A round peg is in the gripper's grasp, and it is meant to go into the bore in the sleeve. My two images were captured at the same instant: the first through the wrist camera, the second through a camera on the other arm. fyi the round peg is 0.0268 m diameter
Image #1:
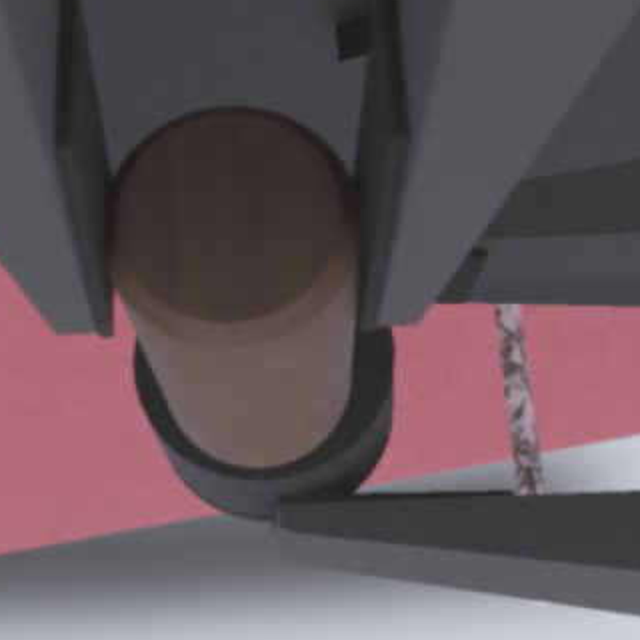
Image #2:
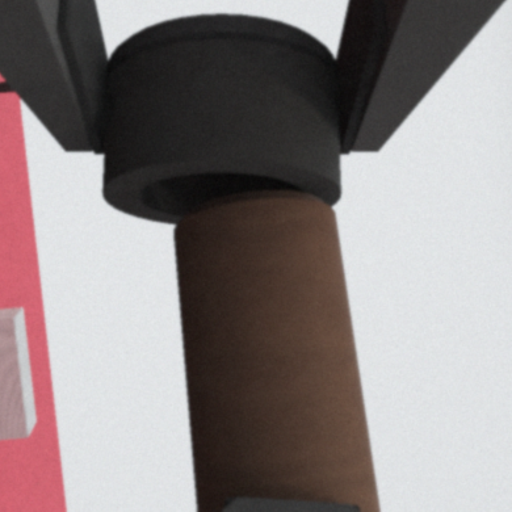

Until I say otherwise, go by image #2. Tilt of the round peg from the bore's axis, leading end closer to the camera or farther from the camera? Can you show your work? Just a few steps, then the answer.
If it were straight, the round peg would be seen about 75° from end-on
It's seen about 73° from end-on
Its tail end leans 75 - 73 = 2° closer to the camera, so its leading end points farther from the camera
=> farther
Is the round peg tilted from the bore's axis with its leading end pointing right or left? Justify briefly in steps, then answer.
Leading end at (253,213)
30 mm back along its center line: (274,399)
If it were straight, that would be at (255,400)
The difference has a component of 19.6 px right
At about 6.49 px/mm, that's 19.6 / 6.49 = 3.0 mm
Its tail end leans asin(3.0 / 30) = 6° that way, so its leading end points left
=> left
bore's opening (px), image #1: (262,354)
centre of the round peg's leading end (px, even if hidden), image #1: (258,380)
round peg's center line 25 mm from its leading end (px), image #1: (248,326)
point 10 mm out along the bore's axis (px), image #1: (256,327)
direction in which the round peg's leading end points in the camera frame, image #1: [0.06, 0.27, 0.96]
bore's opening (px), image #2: (221,198)
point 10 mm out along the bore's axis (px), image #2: (221,257)
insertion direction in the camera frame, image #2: [0.00, -0.96, 0.29]
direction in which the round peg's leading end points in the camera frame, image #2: [-0.10, -0.94, 0.32]
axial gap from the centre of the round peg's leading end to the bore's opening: 2.5 mm
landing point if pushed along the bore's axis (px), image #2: (252,199)
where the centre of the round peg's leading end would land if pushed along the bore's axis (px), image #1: (260,386)
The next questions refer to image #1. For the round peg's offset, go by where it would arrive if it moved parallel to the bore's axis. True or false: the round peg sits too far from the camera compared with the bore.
False
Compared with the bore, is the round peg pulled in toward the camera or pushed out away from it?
Pulled in
